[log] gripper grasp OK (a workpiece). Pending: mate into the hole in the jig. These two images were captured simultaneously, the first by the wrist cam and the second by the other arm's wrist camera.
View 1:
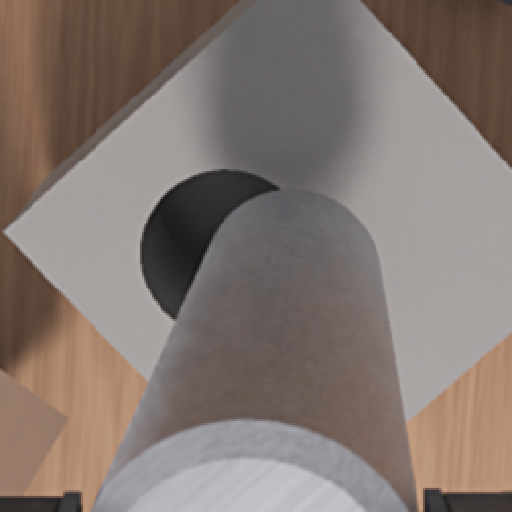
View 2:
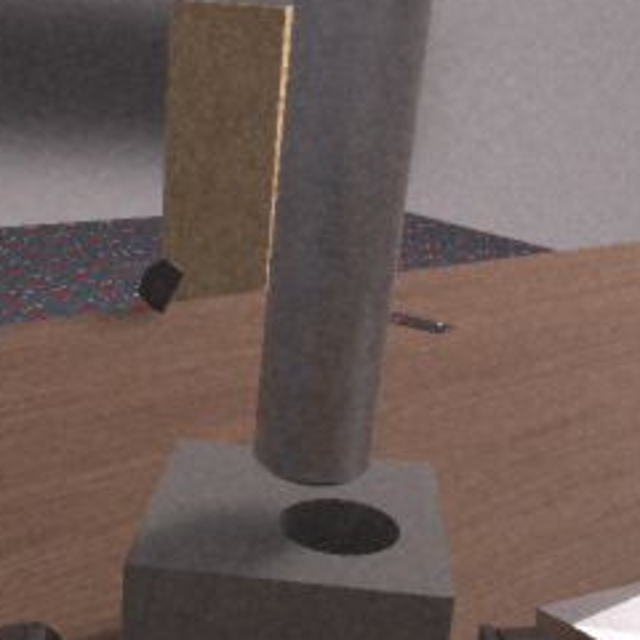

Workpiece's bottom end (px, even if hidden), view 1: (293, 273)
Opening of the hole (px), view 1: (225, 254)
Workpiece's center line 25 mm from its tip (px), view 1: (287, 315)
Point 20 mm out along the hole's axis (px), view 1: (222, 287)
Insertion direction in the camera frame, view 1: [-0.02, -0.15, 0.99]
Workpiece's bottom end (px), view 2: (310, 462)
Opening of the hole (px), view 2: (338, 525)
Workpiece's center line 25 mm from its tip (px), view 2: (323, 355)
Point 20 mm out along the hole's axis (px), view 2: (347, 438)
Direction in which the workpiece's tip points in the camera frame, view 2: [-0.09, 0.92, 0.37]
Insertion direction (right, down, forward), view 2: [-0.07, 0.95, 0.31]
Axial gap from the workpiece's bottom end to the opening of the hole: 10.8 mm
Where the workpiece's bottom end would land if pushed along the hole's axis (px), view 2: (306, 508)
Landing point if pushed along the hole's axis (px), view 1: (290, 256)

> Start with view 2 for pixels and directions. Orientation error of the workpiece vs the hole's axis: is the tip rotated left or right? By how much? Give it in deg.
Left, 1 degree

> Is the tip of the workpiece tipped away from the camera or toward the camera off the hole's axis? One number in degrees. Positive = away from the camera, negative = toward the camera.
4

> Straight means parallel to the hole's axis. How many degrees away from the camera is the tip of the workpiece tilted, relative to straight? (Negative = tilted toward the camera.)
4°

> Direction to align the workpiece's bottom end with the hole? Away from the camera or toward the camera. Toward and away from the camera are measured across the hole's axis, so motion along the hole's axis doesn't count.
Toward

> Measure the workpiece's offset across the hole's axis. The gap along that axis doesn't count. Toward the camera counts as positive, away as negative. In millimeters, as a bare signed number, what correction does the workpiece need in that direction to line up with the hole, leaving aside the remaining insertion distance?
6.9
